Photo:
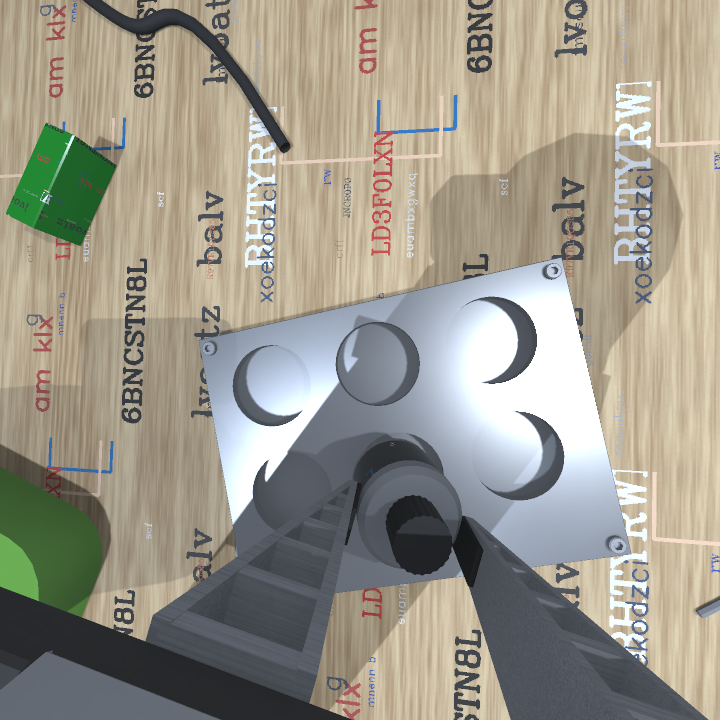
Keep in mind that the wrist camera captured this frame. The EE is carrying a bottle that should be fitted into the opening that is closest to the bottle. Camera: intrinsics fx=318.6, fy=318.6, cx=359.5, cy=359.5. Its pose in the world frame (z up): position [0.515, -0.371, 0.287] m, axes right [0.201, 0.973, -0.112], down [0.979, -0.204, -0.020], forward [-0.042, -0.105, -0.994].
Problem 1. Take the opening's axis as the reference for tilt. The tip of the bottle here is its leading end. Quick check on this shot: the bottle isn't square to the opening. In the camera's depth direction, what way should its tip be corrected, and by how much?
Away from the camera, 4.0°
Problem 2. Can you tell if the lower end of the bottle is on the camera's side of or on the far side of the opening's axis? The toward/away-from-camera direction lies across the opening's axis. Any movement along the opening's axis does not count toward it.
Camera's side
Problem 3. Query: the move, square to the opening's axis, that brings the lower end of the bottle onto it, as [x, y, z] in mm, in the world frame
[3.4, 2.8, 0.0]
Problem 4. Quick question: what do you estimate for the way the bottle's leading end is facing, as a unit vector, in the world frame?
[-0.10, -0.17, -0.98]
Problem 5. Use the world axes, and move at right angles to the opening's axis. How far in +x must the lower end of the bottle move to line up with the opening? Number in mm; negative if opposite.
+3.4
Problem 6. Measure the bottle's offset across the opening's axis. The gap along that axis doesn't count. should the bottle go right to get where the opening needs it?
yes
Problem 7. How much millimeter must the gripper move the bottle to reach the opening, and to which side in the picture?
3.4 mm to the right
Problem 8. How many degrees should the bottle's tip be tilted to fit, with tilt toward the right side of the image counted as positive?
11.1°
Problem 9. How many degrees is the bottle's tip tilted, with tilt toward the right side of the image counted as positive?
-11.1°
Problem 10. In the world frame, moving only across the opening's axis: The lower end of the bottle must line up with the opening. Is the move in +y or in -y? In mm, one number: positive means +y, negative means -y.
+2.8
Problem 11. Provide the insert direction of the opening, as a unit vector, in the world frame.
[0.00, 0.00, -1.00]
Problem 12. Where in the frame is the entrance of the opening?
(400, 475)
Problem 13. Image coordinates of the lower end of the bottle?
(392, 476)
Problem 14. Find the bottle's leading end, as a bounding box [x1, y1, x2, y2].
[357, 441, 426, 510]
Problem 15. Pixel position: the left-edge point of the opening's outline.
(357, 473)
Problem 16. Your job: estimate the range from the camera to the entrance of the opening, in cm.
15.3 cm
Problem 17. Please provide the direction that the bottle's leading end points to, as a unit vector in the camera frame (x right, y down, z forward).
[-0.08, -0.05, 1.00]
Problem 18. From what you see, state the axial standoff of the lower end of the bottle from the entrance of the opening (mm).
10.2 mm
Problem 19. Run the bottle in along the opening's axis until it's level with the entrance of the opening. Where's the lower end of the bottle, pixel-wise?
(392, 468)
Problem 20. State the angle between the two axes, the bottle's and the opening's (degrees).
11.7 degrees
